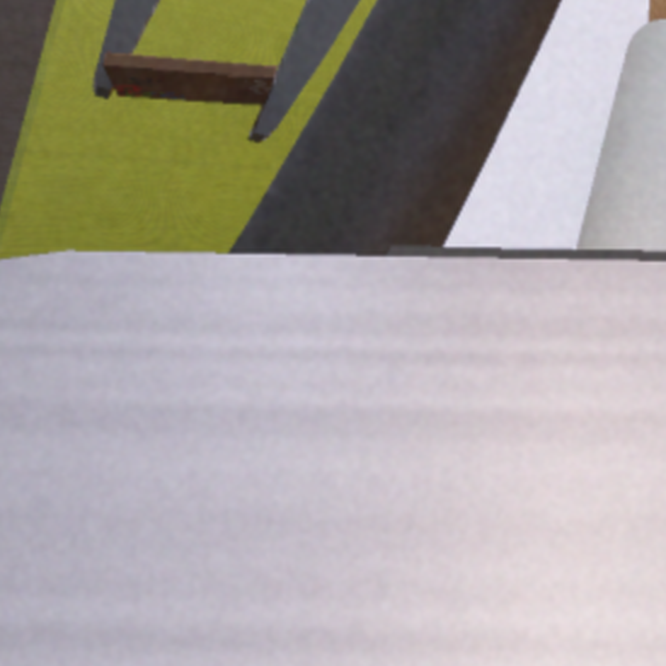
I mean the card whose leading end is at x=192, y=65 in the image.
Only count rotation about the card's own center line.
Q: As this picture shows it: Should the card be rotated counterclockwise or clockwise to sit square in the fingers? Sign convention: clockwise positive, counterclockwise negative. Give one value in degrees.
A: 13
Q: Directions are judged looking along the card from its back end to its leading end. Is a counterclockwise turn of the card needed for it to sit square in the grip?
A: yes
